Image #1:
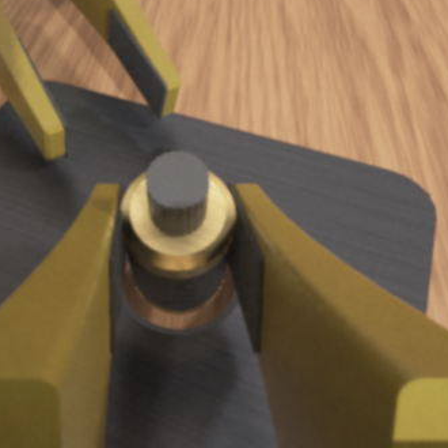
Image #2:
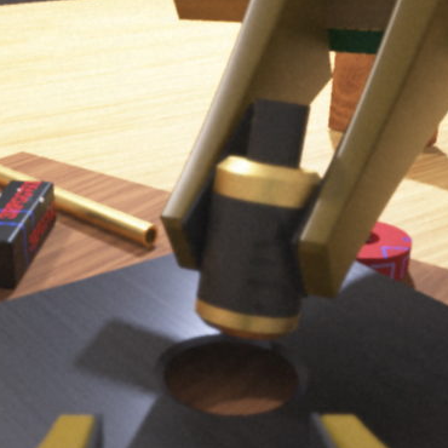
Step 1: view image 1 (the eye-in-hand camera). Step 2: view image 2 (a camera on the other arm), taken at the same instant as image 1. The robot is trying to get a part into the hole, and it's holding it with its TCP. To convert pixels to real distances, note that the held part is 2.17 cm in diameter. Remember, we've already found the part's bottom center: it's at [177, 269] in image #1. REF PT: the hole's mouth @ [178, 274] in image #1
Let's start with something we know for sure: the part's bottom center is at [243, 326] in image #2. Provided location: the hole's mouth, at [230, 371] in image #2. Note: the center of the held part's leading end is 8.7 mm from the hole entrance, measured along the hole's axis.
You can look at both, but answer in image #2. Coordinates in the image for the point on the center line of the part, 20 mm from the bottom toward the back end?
[260, 232]

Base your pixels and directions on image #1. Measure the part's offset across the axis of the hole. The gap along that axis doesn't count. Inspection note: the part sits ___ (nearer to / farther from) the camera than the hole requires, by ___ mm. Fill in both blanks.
Nearer to, 5 mm

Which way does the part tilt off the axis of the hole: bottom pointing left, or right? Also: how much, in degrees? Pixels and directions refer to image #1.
0.1° left

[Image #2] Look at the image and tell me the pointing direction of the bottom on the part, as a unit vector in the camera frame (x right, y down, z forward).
[-0.15, 0.95, 0.26]

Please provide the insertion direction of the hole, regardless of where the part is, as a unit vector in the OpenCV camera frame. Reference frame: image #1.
[0.04, 0.76, 0.65]

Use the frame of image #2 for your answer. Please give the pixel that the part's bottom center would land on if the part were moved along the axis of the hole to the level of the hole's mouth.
[241, 361]

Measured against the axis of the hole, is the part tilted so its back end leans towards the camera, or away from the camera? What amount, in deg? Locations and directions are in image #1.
16.2° towards

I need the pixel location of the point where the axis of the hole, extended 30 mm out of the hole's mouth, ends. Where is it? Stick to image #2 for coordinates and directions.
[237, 239]

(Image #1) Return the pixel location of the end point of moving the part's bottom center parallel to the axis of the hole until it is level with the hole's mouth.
[178, 290]

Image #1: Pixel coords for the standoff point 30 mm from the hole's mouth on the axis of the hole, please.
[178, 193]

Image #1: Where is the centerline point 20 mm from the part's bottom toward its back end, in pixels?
[177, 237]
